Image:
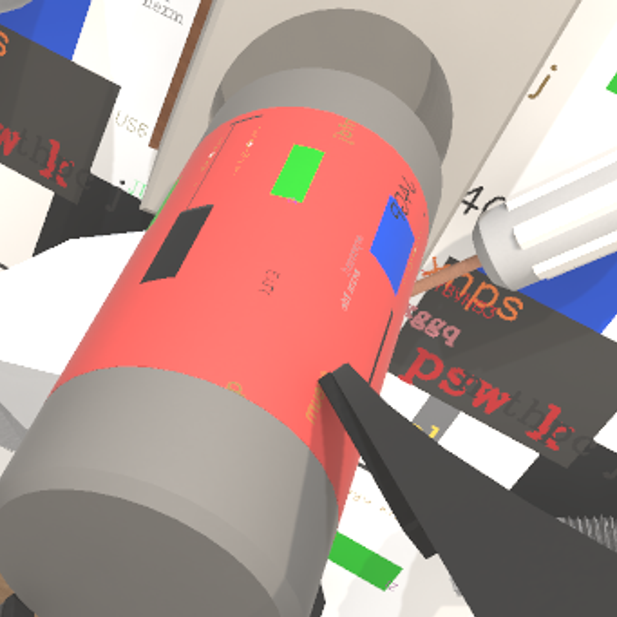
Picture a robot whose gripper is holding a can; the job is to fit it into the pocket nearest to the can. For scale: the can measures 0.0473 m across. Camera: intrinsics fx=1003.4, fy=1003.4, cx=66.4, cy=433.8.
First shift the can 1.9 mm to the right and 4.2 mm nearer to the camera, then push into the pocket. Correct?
Not yet. Swing the can's back end 15° to the right and 11° nearer to the camera, pivoting on its leading end. Then make that move, and guide it straight in.

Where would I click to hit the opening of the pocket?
(326, 133)

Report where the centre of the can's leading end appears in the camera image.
(318, 175)

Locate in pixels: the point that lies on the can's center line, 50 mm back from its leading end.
(244, 340)

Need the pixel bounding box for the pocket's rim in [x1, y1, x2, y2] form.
[207, 8, 451, 242]

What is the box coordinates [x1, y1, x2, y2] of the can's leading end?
[213, 73, 432, 263]

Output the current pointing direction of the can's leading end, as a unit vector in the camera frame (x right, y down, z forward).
[0.40, -0.71, 0.58]

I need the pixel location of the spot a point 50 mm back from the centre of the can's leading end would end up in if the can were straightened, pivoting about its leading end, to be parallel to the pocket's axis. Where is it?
(321, 296)

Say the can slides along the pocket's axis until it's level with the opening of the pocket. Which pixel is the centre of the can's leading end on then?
(317, 154)
